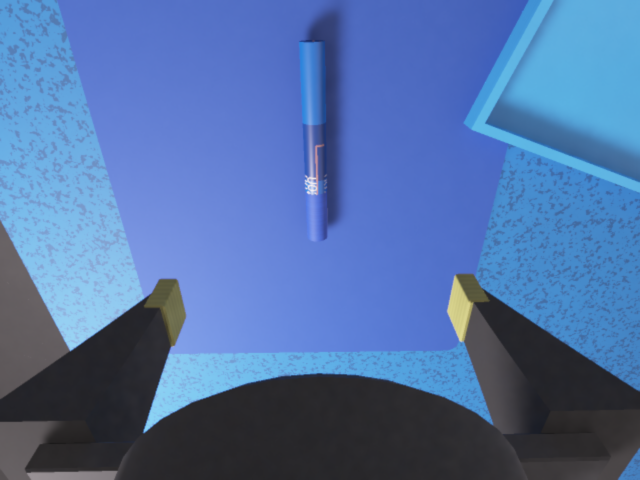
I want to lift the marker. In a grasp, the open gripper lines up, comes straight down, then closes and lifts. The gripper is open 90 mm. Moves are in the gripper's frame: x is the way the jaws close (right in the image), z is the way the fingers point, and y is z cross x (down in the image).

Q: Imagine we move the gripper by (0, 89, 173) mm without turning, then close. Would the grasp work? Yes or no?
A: No

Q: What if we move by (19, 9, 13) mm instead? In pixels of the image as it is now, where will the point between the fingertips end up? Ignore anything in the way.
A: (367, 290)

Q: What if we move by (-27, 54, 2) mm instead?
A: (254, 396)

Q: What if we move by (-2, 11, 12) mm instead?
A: (311, 297)

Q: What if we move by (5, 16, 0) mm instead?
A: (332, 329)
